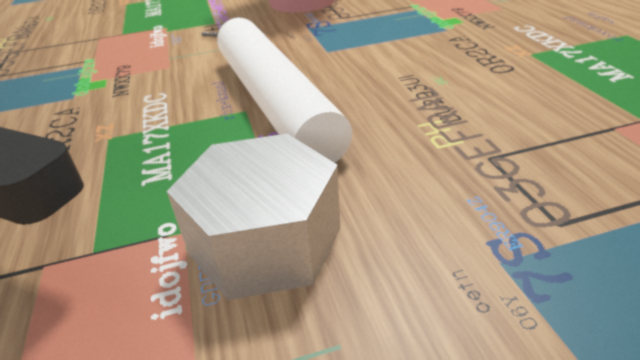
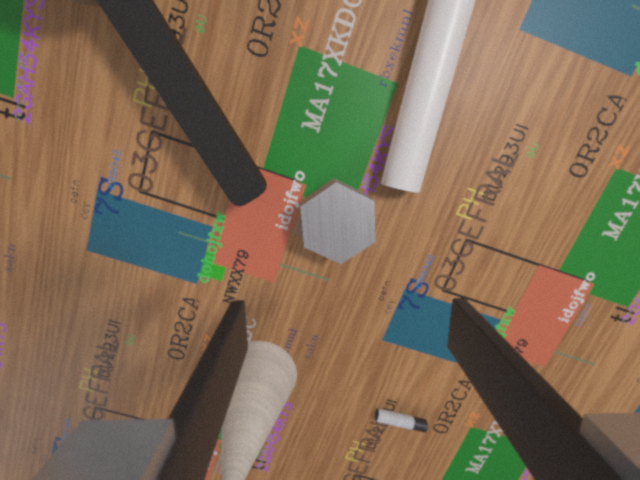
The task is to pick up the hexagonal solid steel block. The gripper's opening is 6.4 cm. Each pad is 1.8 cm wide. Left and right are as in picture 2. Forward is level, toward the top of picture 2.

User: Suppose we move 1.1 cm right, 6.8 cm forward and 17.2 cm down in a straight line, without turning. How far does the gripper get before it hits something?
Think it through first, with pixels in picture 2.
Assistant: Path of the gripper's tip: [348, 323] to [342, 127]
Height above the table: 14.6 cm to -2.6 cm
After 13.1 cm, a finger hits the rod at [399, 168].
Answer: About 13.1 cm
